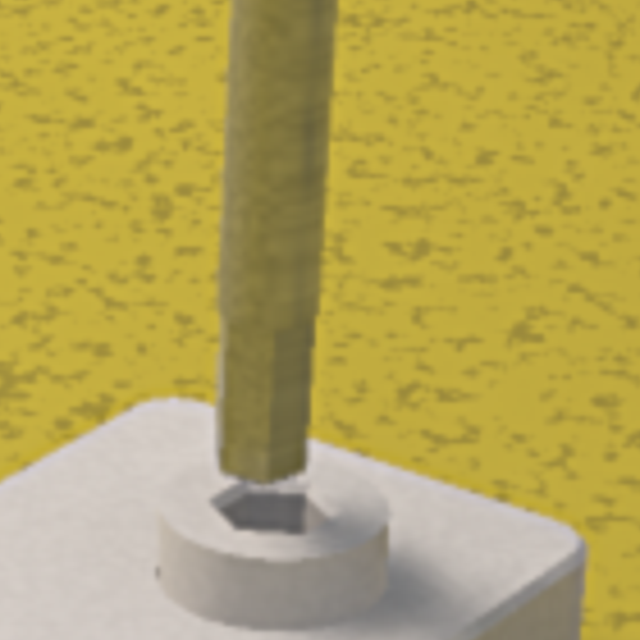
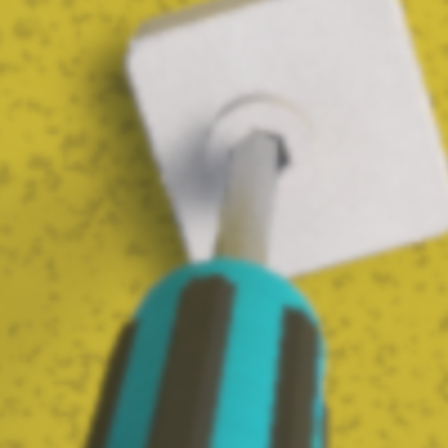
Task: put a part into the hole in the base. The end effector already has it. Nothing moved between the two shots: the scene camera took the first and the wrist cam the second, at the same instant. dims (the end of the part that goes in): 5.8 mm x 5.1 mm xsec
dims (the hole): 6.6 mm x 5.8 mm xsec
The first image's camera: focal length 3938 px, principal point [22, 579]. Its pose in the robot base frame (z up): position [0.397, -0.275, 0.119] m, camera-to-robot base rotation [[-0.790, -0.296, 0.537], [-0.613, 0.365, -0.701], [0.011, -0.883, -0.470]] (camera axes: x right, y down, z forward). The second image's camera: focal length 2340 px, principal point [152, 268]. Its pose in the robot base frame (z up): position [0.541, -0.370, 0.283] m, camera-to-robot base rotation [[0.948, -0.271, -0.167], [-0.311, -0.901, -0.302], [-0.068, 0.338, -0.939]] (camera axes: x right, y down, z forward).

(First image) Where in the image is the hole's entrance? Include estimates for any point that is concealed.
[274, 505]
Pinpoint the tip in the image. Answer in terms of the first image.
[259, 465]
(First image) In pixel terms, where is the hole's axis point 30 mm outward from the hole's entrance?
[296, 17]
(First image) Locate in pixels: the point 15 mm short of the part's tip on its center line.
[272, 227]
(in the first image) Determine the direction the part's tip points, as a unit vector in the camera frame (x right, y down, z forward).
[-0.02, 0.87, 0.49]
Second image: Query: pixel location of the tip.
[256, 153]
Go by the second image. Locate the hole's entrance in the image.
[260, 157]
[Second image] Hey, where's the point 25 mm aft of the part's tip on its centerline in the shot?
[246, 219]
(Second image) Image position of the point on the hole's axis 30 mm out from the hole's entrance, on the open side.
[254, 239]
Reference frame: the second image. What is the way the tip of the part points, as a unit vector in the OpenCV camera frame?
[0.09, -0.33, 0.94]
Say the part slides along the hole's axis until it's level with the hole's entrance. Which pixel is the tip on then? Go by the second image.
[257, 145]
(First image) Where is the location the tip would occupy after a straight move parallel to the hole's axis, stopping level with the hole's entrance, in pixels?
[257, 515]
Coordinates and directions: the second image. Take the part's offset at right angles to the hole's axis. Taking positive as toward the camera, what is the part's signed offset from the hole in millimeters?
+1.5 mm
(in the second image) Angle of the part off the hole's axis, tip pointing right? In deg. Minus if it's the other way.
1.2
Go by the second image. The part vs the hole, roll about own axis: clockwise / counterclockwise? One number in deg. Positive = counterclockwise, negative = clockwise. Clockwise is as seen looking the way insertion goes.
-18.3
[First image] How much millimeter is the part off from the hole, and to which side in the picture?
0.9 mm to the left
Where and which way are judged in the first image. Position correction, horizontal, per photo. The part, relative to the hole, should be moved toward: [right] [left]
Right
